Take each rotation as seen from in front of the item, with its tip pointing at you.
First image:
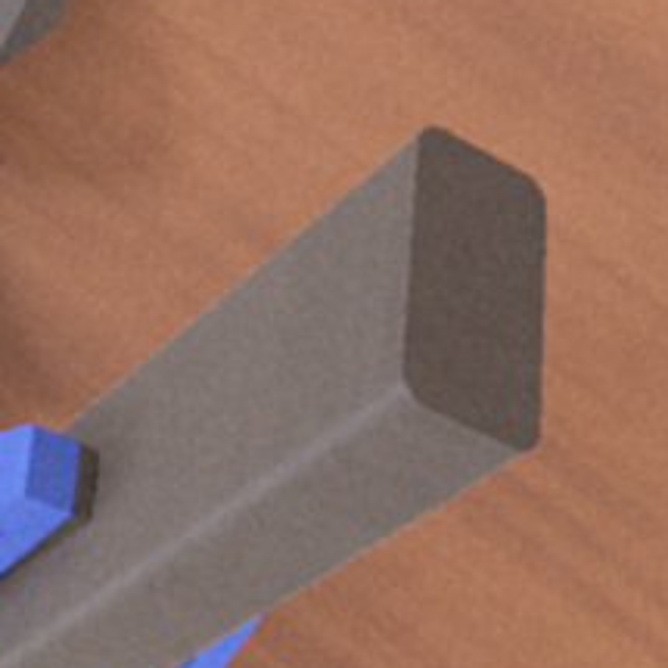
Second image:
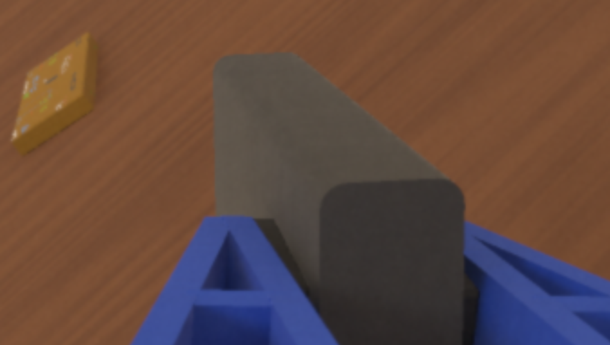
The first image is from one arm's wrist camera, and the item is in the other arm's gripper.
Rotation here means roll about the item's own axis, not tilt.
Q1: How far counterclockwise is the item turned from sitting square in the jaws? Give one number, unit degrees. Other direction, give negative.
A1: -3.9
